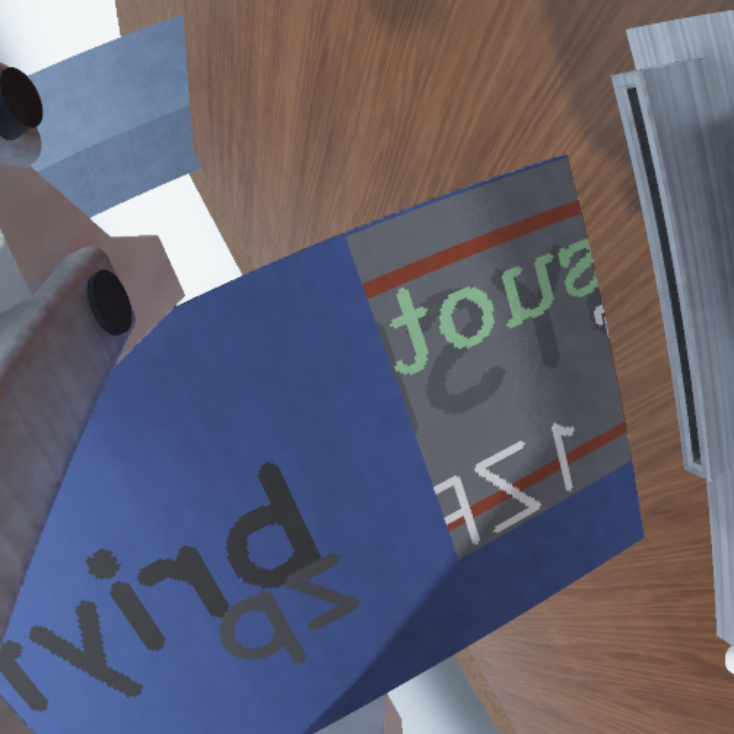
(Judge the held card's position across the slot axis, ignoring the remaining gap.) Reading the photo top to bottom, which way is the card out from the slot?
Toward the bottom
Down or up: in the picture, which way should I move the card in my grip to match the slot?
up
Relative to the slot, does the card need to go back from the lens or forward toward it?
Forward toward the lens, 1.3 mm.
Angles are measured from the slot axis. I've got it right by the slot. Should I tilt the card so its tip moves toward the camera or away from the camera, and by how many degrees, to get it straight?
Tip away from the camera, 2.0°
